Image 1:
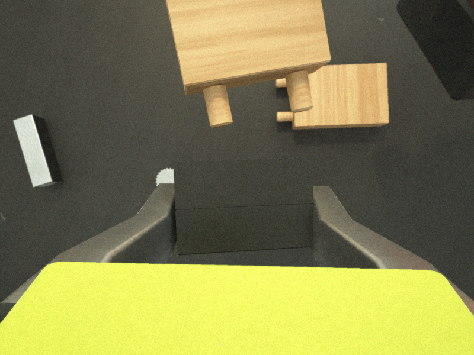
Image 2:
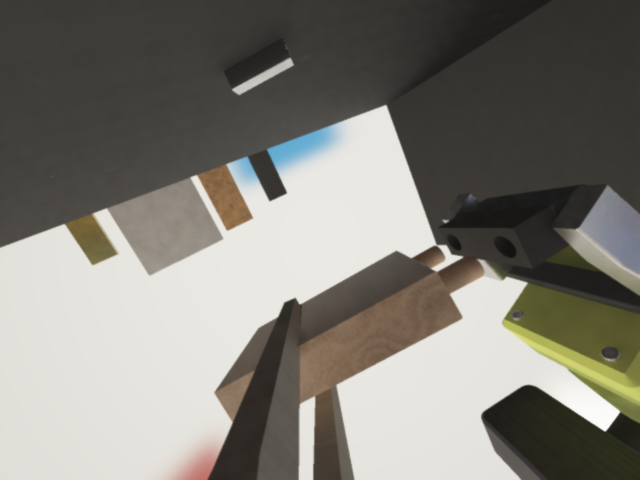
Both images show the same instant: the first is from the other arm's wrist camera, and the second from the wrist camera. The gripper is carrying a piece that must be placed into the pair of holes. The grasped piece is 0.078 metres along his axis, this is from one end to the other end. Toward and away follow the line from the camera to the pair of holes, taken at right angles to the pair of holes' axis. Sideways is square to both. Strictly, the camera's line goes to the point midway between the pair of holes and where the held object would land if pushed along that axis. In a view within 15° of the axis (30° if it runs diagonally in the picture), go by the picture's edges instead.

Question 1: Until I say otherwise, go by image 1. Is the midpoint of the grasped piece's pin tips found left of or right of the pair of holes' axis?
Right
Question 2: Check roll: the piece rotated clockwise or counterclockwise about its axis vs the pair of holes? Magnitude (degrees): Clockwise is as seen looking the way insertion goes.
3 deg counterclockwise
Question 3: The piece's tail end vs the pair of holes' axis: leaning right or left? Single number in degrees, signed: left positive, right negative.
9
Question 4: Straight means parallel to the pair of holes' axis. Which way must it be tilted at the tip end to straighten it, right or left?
left
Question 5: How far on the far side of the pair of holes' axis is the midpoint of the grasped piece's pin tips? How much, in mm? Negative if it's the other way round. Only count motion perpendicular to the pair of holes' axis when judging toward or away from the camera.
4
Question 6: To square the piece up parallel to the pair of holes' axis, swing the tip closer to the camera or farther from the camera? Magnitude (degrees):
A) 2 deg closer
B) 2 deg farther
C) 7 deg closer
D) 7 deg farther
A
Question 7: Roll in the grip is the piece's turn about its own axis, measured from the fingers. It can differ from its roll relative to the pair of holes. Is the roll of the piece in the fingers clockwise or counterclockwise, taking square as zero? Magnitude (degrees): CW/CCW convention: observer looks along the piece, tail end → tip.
17 deg counterclockwise
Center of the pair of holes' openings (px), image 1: (241, 159)
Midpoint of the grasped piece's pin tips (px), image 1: (263, 118)
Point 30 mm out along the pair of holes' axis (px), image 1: (238, 56)
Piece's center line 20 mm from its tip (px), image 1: (250, 52)
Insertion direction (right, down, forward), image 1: [0.03, 1.00, 0.06]
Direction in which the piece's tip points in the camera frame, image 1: [0.20, 0.98, 0.09]
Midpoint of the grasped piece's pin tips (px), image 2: (456, 257)
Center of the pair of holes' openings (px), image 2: (476, 244)
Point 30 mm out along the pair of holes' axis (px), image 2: (404, 288)
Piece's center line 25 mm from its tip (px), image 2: (387, 295)
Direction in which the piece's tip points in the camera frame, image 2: [0.86, -0.50, -0.09]
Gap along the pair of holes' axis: 12 mm
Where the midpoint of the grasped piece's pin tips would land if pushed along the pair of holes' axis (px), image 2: (487, 238)
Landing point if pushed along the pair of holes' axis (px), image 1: (264, 158)
